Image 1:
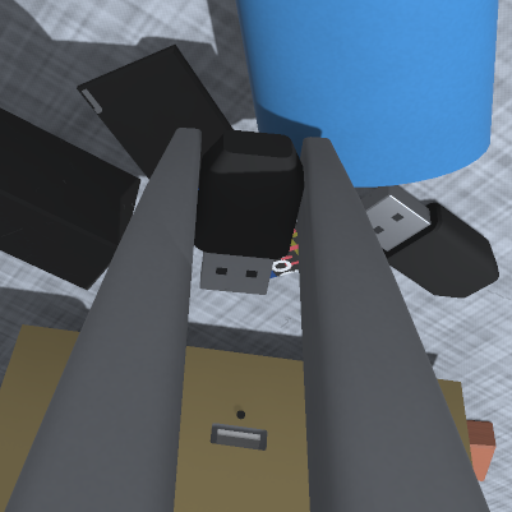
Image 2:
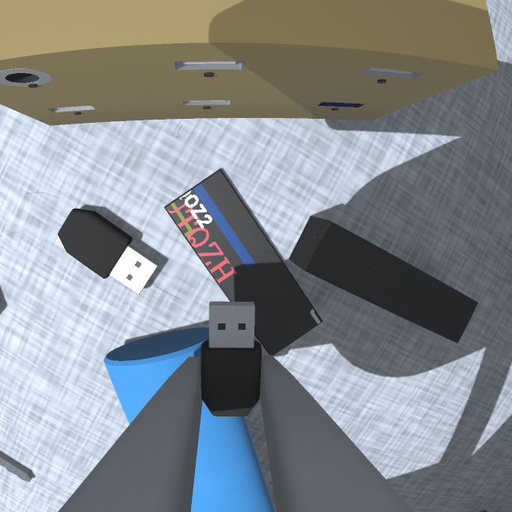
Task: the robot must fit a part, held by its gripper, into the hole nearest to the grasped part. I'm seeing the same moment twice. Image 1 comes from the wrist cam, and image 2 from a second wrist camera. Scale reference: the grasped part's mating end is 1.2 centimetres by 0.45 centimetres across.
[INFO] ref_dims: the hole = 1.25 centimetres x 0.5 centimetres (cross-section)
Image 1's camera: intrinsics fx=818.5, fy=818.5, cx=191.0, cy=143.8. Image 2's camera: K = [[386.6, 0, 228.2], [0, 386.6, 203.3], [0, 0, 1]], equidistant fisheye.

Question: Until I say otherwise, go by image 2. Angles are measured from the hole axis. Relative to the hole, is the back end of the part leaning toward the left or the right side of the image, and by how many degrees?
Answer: Toward the left side, 2 degrees

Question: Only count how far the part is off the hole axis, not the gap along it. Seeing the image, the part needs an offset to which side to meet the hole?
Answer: The left

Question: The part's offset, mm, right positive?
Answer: 5.3 mm
